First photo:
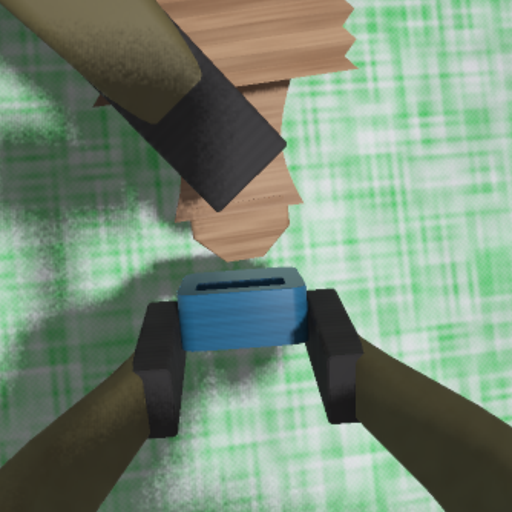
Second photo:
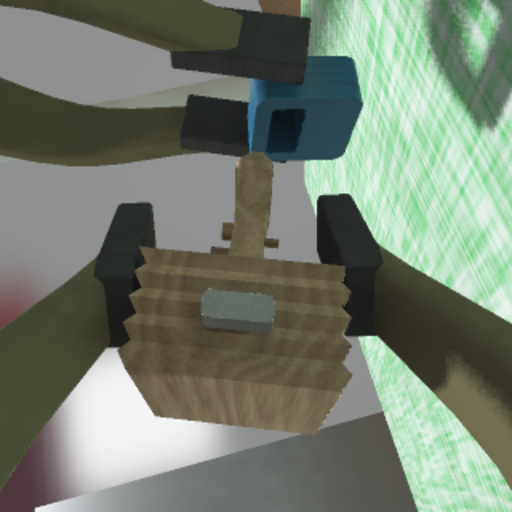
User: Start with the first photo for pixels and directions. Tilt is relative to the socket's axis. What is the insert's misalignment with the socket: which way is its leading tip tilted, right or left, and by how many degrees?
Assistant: Right, 4 degrees
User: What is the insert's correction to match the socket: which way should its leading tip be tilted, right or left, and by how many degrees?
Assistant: Left, 4 degrees
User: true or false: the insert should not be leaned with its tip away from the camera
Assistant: true
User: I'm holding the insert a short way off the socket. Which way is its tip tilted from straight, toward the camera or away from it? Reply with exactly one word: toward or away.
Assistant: away
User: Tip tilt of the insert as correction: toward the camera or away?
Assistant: As correction, the tip should be tilted 9° toward the camera.
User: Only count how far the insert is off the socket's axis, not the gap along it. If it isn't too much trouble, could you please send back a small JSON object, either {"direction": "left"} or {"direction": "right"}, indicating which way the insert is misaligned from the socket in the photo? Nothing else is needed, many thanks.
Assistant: {"direction": "right"}
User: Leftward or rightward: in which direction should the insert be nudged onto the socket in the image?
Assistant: Leftward
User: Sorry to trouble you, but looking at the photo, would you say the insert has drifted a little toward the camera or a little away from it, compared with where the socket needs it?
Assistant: toward
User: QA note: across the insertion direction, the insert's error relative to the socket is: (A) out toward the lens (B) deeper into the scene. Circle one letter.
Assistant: A
